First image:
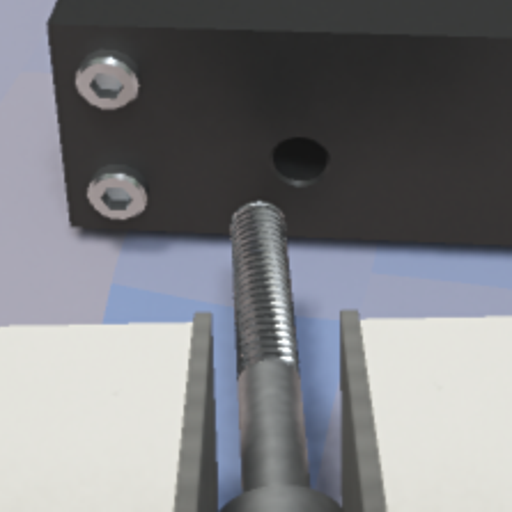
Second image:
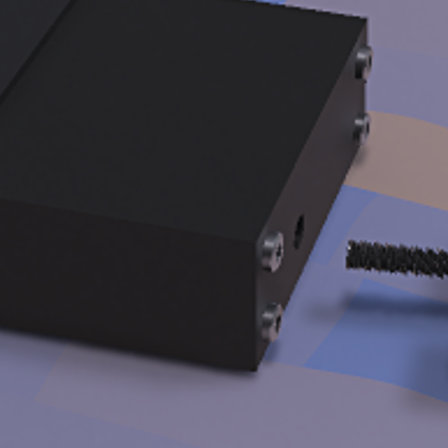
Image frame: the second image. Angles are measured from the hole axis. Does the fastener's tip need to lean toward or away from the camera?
It needs to lean away from the camera.

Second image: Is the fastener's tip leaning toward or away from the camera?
It's leaning toward the camera.

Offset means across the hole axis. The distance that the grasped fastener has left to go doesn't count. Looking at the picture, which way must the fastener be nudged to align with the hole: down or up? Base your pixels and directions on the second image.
Up

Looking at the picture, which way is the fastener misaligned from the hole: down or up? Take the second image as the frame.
Down

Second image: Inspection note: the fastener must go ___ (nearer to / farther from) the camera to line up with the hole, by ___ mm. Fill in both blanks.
Farther from, 2.7 mm

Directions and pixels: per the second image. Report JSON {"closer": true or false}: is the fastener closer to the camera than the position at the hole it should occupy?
{"closer": true}

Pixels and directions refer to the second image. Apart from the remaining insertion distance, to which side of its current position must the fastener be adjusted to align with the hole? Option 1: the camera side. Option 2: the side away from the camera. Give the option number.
2

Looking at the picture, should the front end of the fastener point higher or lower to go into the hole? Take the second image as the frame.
higher
